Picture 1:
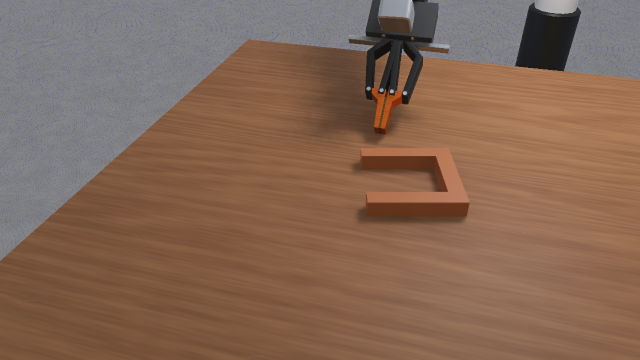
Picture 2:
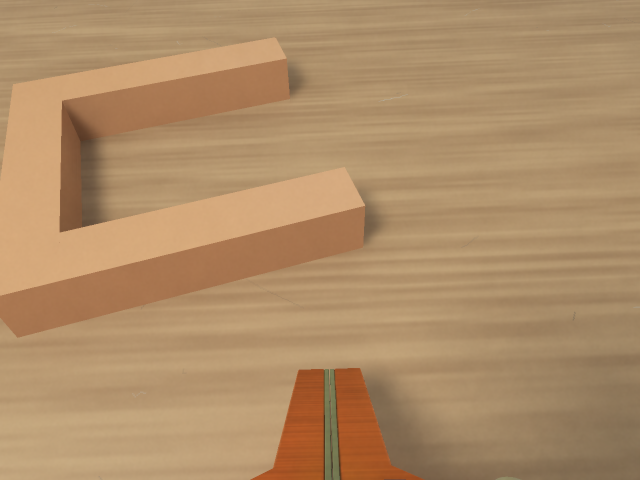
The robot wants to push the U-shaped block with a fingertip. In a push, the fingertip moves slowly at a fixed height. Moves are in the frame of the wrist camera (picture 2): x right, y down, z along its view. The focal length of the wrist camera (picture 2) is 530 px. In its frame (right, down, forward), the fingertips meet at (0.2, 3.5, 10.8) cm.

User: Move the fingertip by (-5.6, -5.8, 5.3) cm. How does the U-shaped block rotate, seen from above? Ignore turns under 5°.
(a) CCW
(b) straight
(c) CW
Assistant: b
